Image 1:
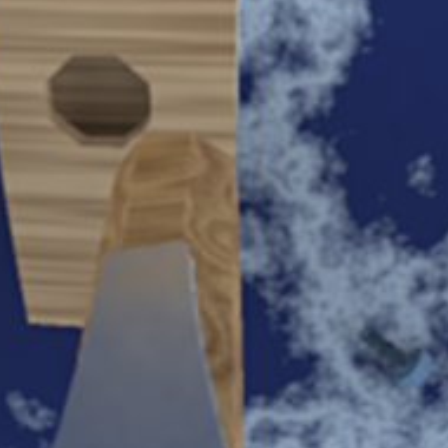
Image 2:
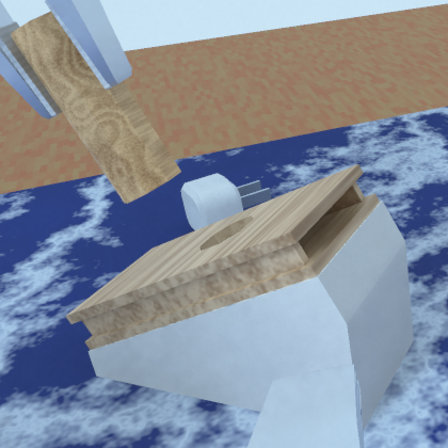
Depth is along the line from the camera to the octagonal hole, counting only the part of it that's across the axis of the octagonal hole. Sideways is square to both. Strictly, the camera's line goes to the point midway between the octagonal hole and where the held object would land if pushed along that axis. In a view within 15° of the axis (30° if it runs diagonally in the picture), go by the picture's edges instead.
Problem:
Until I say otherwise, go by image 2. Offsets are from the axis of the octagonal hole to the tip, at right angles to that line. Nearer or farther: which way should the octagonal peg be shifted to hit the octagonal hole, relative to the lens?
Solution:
Farther
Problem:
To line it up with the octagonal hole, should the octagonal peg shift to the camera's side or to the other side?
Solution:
the other side
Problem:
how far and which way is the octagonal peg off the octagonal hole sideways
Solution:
12.4 mm left
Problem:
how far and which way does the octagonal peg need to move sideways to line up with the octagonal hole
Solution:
12.4 mm right
